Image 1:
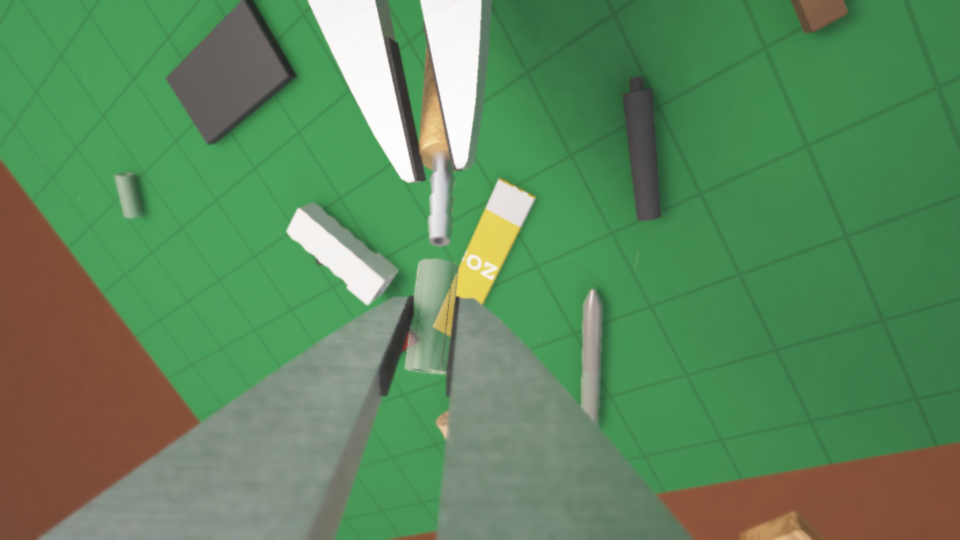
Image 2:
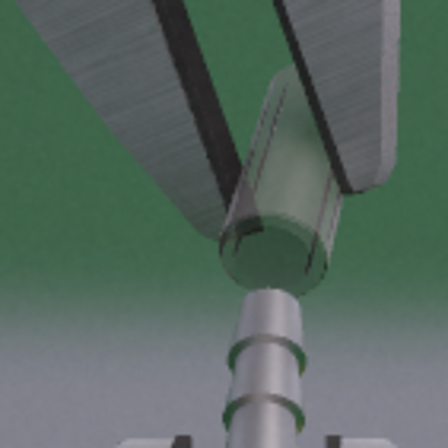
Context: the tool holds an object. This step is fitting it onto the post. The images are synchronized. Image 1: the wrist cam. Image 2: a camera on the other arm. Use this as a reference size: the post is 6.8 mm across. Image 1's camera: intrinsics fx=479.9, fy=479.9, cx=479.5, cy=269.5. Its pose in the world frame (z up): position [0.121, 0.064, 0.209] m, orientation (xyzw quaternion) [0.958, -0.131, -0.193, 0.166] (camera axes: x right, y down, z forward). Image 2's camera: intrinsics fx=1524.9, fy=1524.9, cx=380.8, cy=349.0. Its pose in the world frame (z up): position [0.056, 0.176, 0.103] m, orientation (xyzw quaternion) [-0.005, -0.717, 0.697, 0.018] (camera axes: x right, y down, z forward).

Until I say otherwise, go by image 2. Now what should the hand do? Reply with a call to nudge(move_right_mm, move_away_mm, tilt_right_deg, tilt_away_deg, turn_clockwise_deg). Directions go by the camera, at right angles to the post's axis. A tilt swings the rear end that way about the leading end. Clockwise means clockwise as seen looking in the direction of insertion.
nudge(0.0, 0.0, -8, -4, 0)
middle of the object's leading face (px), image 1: [438, 264]
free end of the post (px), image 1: [439, 241]
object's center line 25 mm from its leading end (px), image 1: [427, 365]
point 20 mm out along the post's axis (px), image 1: [436, 314]
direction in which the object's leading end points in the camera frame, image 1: [0.09, -0.95, 0.30]
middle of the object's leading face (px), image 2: [272, 257]
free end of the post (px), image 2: [269, 309]
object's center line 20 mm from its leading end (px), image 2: [305, 136]
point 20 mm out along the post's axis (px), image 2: [278, 164]
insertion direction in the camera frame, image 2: [0.01, 0.72, -0.69]
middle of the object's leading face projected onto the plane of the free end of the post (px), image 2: [269, 309]
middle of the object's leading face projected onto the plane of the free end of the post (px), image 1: [440, 241]
